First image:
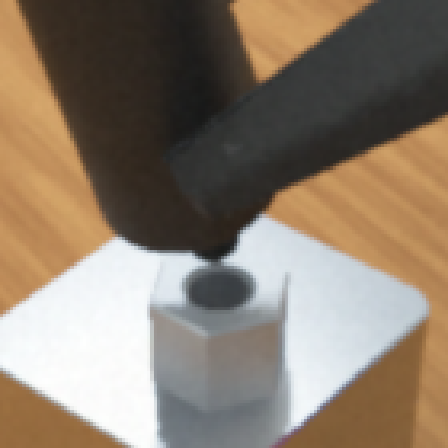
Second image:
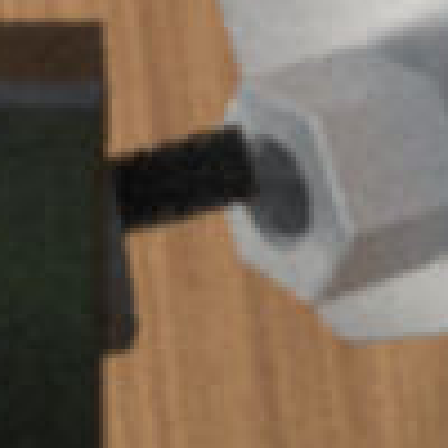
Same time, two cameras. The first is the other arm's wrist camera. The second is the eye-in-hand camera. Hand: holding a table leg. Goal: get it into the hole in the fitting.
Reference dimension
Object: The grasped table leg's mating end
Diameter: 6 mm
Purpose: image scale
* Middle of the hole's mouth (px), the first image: (219, 286)
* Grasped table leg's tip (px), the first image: (215, 243)
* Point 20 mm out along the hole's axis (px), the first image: (220, 133)
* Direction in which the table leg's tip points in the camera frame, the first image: [0.25, 0.54, 0.80]
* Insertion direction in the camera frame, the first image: [0.01, 0.74, 0.67]
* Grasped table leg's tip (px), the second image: (245, 161)
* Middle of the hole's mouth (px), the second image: (274, 192)
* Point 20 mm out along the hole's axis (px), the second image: (36, 269)
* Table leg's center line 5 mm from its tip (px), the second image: (177, 180)
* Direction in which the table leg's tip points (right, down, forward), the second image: [0.96, -0.22, 0.19]
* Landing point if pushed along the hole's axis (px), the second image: (281, 150)
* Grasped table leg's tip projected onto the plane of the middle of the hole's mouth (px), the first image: (215, 266)

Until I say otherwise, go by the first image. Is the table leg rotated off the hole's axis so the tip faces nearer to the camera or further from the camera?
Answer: Further

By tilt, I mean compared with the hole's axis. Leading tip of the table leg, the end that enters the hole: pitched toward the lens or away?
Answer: Away

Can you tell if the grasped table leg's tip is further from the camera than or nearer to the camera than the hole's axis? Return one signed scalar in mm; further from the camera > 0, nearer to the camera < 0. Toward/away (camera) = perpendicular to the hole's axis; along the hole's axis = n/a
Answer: 3.6

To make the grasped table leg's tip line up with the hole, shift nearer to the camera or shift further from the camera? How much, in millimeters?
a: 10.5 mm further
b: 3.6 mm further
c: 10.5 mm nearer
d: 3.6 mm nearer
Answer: d

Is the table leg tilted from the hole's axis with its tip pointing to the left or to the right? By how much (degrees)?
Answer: Right, 14°

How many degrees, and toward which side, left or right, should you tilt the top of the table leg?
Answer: 14 degrees, right

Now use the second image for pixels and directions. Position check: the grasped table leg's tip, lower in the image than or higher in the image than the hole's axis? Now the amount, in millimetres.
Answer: Higher, 2.6 mm

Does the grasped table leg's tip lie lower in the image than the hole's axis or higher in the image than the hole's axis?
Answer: Higher
